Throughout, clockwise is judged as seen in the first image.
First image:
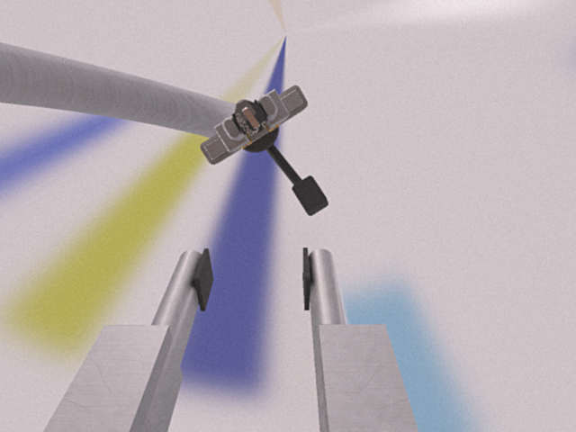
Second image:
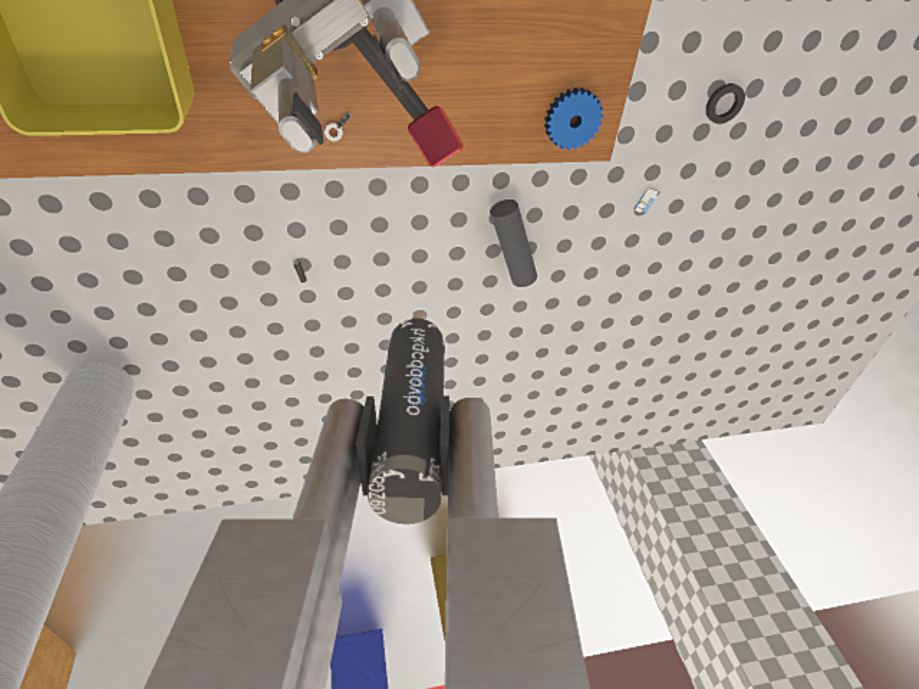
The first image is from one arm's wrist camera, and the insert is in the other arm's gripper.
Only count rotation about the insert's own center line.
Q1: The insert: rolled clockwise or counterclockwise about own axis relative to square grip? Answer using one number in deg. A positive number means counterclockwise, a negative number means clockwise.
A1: 4
